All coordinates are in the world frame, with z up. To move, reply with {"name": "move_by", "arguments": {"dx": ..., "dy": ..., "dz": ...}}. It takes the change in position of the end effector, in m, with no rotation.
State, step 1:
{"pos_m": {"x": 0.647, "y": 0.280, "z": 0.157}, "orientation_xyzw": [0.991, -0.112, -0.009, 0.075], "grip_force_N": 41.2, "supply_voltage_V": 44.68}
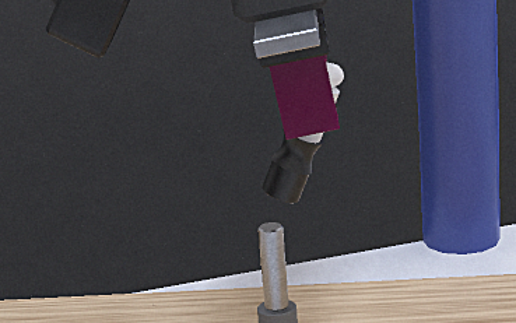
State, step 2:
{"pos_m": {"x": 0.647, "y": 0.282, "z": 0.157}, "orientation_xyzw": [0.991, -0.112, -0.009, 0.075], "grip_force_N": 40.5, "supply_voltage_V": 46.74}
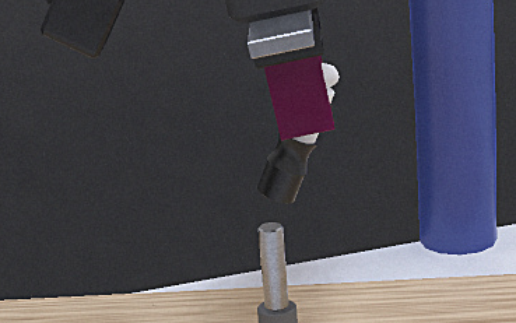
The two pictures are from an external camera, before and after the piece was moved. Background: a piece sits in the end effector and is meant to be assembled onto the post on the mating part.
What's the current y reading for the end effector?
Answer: 0.282

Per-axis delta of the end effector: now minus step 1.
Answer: {"x": 0.000, "y": 0.002, "z": 0.000}

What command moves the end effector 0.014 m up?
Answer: {"name": "move_by", "arguments": {"dx": 0.000, "dy": 0.000, "dz": 0.014}}
